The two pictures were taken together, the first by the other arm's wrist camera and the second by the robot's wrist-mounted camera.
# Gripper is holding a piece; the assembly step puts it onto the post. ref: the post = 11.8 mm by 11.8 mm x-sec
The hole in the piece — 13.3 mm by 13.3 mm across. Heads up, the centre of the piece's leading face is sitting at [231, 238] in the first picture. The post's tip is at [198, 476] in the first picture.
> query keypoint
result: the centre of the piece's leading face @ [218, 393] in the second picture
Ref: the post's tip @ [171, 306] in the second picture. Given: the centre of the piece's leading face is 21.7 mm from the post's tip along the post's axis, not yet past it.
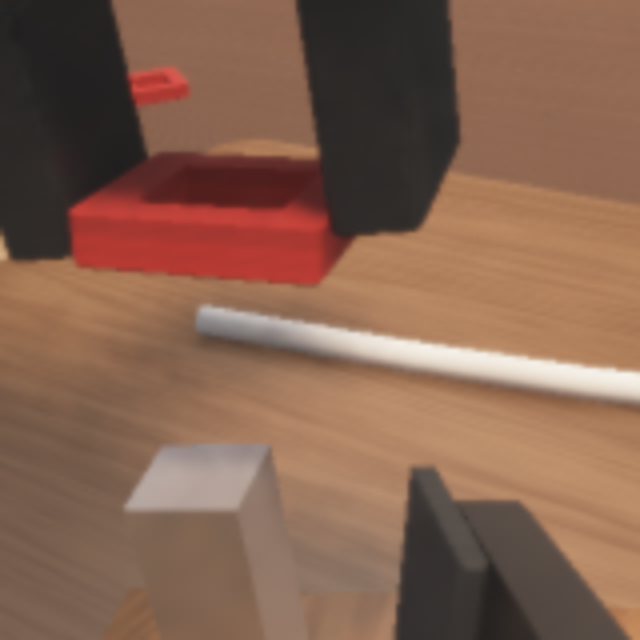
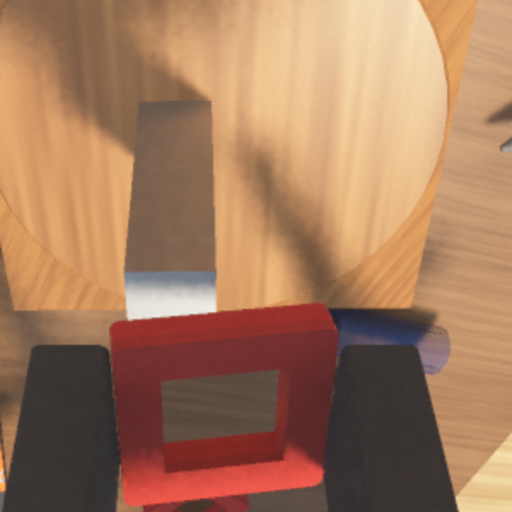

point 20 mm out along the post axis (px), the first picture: [154, 290]
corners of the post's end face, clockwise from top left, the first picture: [163, 445], [270, 444], [236, 510], [123, 508]
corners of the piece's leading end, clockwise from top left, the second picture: [108, 319], [327, 300], [311, 455], [121, 476]
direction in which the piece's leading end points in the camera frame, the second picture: [-0.14, -0.61, 0.78]
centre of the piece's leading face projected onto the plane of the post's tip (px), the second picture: [215, 266]
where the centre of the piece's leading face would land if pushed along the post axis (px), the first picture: [271, 440]
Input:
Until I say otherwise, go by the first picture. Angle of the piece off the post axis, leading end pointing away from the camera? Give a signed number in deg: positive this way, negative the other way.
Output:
-2.6
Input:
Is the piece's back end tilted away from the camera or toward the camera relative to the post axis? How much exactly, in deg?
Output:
away, 2.6°
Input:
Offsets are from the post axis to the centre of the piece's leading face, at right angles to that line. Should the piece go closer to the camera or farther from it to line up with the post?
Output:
Closer
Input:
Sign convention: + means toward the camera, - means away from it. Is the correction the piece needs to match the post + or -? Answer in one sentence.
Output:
The correction is +.
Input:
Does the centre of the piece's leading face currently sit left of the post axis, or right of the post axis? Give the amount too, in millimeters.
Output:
right, 7.9 mm
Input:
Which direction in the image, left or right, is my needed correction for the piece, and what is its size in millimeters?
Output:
Left, 7.9 mm
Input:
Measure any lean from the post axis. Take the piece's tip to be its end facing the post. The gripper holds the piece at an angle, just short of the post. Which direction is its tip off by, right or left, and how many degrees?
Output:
Left, 10.0 degrees
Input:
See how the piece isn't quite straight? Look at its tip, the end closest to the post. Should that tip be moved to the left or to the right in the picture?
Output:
Right
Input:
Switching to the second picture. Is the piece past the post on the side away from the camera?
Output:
No
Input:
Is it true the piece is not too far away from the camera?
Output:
Yes
